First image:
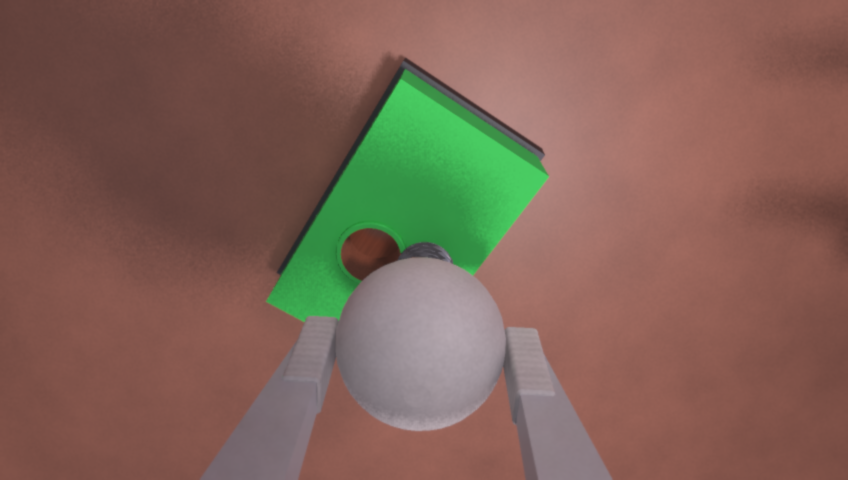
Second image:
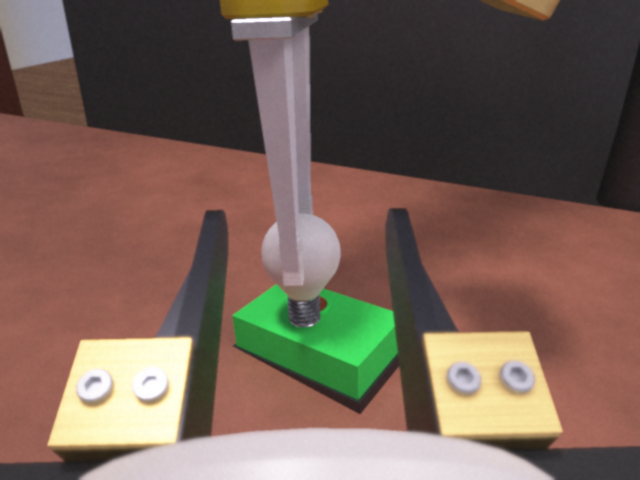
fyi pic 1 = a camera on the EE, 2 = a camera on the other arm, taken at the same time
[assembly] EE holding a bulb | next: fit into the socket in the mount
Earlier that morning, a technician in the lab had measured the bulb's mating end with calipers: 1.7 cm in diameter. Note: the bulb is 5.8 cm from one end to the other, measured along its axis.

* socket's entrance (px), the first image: (370, 255)
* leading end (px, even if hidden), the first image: (424, 266)
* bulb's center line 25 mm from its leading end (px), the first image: (422, 310)
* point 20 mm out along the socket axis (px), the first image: (362, 288)
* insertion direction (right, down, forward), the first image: [0.03, -0.41, 0.91]
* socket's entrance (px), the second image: (311, 304)
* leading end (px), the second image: (304, 319)
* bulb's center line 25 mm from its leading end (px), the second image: (302, 277)
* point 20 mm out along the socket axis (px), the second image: (309, 272)
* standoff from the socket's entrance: 1.3 mm
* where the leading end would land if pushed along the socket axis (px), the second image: (304, 320)
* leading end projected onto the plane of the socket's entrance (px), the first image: (425, 264)
